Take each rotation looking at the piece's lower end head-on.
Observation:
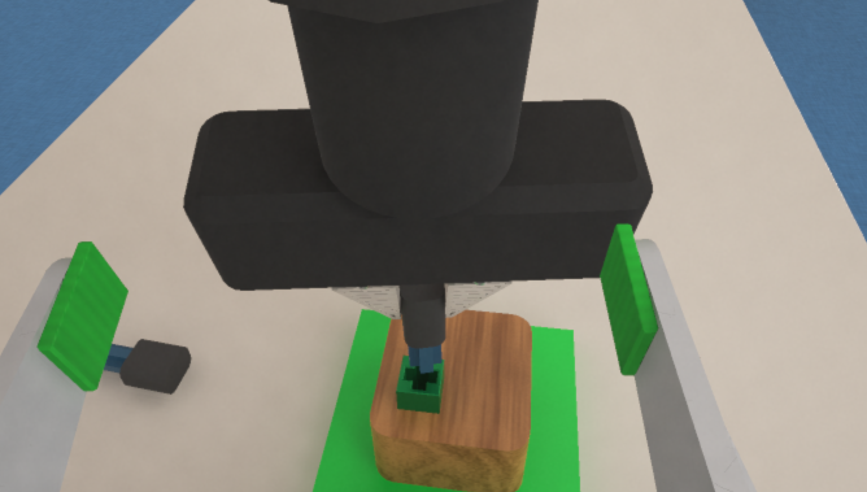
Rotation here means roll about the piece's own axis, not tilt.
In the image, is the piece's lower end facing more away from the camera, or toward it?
Away
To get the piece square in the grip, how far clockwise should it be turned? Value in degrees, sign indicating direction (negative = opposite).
-5
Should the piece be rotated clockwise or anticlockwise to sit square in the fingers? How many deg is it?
Anticlockwise, 5°
